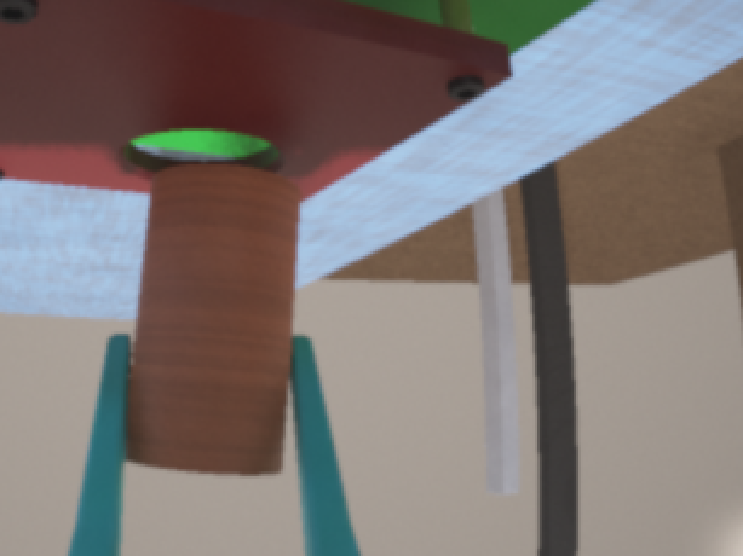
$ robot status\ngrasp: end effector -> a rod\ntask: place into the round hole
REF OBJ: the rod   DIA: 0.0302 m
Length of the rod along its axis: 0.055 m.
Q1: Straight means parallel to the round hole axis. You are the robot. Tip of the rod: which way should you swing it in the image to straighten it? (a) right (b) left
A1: b
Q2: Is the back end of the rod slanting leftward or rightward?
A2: It slants leftward.
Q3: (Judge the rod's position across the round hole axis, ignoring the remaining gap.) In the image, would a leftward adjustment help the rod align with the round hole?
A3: Yes
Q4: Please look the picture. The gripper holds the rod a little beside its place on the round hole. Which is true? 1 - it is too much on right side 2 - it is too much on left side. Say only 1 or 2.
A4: 1
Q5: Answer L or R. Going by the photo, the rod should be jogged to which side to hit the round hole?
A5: L
